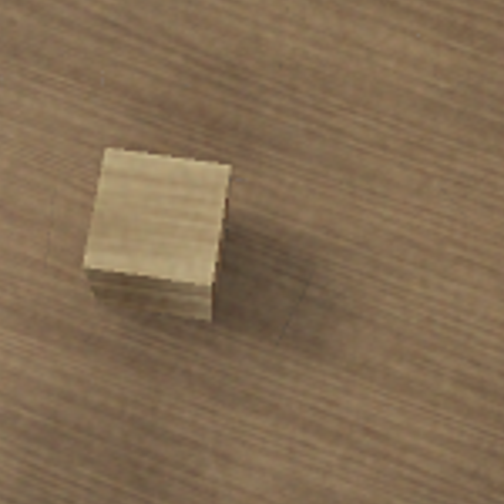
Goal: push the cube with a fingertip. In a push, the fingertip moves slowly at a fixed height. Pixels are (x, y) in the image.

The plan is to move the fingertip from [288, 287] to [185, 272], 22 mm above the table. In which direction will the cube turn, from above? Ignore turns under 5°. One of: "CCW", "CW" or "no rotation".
CW
